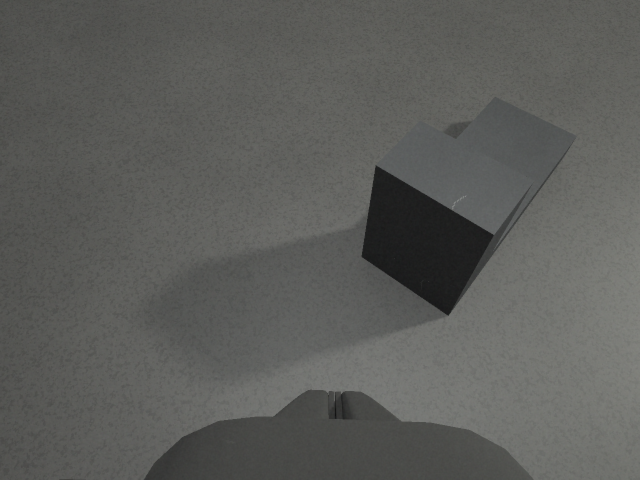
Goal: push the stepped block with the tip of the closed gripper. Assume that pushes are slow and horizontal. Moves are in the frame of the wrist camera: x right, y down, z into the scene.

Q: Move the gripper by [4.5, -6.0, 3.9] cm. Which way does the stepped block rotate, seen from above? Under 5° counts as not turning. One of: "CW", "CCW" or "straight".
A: straight

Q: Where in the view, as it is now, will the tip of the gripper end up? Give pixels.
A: [448, 211]

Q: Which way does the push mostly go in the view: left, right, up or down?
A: up
